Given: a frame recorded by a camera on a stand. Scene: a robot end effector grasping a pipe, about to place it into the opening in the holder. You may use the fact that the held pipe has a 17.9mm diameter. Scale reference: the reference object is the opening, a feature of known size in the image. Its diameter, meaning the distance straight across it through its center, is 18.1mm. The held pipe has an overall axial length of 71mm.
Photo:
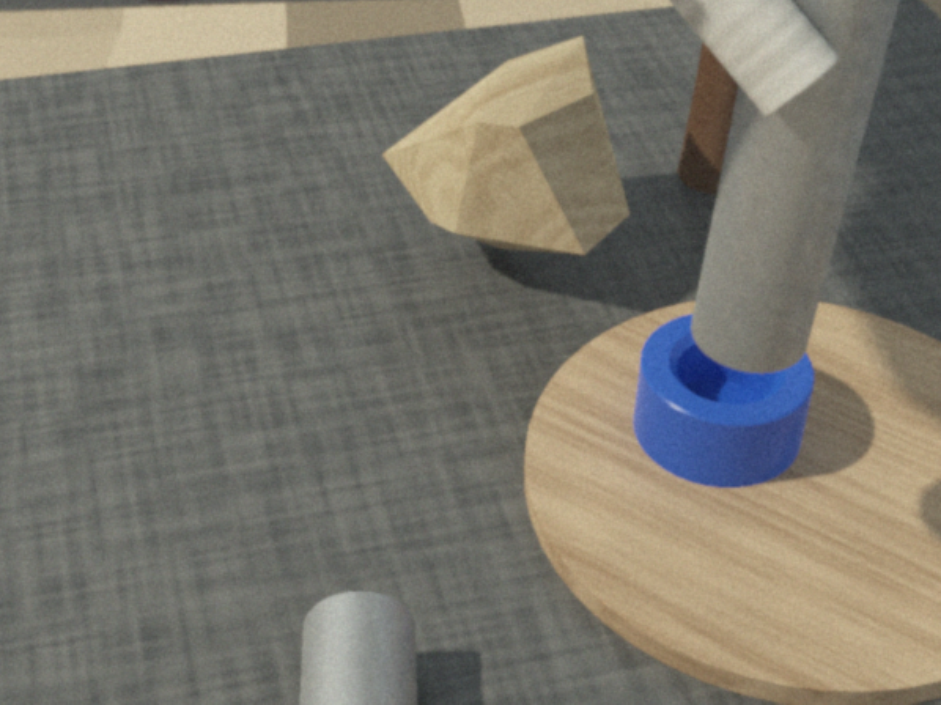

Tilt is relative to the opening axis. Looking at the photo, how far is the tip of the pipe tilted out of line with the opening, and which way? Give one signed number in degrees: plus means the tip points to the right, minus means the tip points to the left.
-2°
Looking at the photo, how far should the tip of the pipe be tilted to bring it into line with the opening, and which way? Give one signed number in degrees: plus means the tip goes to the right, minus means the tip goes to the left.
2°
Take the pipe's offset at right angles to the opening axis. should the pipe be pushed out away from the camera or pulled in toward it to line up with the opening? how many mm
pushed out away from the camera, 31.7 mm
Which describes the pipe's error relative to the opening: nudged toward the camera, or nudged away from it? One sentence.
It's nudged toward the camera.
